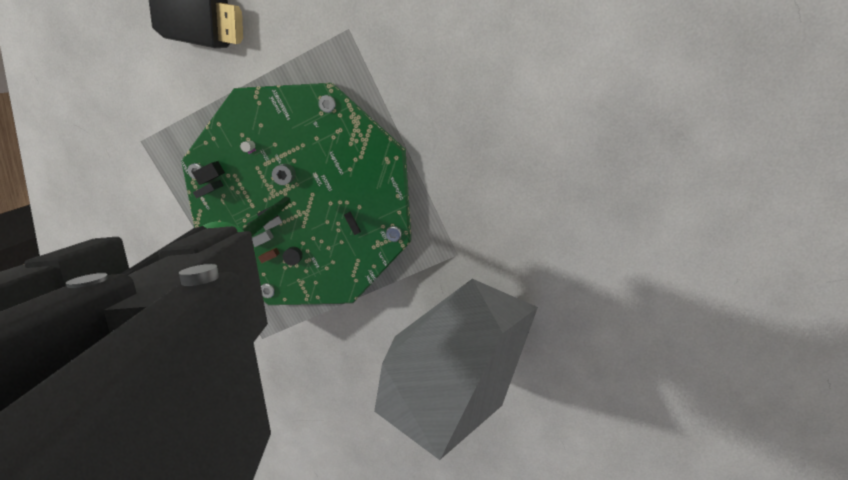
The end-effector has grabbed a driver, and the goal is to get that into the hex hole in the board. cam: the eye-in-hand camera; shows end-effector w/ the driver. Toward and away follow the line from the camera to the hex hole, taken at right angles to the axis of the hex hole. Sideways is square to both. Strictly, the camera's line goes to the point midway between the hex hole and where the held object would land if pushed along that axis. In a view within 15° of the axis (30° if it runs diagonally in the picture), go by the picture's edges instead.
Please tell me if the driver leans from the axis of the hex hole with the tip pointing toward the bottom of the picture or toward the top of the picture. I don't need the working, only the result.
Up

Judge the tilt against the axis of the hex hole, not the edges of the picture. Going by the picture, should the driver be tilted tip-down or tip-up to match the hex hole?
tip-down

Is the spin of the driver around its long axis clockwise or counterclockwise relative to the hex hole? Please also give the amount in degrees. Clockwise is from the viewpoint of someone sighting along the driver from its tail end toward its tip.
Clockwise, 20 deg

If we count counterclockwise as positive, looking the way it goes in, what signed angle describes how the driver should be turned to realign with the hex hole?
20°

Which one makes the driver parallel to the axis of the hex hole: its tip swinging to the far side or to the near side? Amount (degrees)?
Near side, 1 deg

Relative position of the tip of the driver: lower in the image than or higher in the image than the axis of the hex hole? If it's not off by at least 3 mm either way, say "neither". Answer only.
Lower
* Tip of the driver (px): [286, 200]
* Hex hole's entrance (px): [281, 175]
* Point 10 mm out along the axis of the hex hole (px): [272, 179]
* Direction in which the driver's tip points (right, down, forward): [0.02, -0.33, 0.94]
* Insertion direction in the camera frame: [0.06, -0.28, 0.96]
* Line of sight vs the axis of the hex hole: 22 deg
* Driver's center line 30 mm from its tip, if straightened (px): [254, 219]
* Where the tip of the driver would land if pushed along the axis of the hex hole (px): [293, 196]
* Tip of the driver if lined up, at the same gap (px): [274, 178]
